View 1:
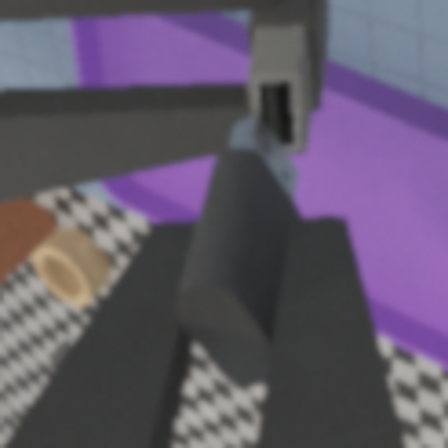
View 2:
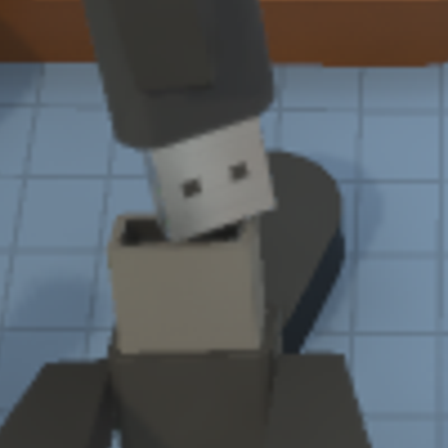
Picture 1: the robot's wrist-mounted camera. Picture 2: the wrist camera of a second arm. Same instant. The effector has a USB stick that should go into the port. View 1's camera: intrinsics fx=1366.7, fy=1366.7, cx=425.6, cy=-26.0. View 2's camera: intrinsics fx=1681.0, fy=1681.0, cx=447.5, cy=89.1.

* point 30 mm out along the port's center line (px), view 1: x=257, y=247
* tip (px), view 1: x=267, y=147
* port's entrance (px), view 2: x=182, y=230
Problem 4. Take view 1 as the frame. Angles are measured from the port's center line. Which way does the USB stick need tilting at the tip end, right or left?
Left
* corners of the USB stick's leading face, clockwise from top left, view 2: x=158, y=227, x=262, y=191, x=277, y=208, x=171, y=245
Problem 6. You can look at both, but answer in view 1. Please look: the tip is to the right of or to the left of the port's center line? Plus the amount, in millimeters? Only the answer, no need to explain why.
left, 0.9 mm
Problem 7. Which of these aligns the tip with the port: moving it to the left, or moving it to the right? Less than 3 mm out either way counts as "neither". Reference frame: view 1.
neither
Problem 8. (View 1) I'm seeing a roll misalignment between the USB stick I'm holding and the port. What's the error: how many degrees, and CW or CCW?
26° CCW
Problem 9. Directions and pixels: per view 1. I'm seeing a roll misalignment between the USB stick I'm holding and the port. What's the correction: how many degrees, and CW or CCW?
26° CW
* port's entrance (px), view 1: x=277, y=115
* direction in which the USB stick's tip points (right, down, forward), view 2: [0.12, 0.89, 0.45]
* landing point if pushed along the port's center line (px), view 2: x=219, y=237
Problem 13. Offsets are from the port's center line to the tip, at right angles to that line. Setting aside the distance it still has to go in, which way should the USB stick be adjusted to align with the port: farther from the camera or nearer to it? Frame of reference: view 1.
Nearer
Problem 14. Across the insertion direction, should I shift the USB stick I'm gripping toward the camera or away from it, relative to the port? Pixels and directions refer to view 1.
I should shift it toward the camera.
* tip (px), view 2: x=217, y=217
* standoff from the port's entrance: 2.5 mm
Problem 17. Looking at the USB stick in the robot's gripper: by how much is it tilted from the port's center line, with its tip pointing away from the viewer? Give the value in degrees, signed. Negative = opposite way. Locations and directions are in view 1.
5
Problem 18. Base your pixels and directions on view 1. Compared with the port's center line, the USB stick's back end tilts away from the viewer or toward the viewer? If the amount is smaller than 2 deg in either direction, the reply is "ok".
toward
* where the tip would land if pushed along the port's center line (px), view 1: x=268, y=137
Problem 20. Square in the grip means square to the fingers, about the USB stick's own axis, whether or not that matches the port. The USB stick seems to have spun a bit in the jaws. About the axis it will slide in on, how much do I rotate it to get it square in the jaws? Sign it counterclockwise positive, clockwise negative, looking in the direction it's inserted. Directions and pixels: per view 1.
-26°
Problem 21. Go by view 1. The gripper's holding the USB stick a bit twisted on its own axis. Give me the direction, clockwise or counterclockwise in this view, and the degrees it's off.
Counterclockwise, 26°
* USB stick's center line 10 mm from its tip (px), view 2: x=200, y=135
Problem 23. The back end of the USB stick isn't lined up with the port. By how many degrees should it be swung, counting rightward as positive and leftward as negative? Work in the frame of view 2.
+5°
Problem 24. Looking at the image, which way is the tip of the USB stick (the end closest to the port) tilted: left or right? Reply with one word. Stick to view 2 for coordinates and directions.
right
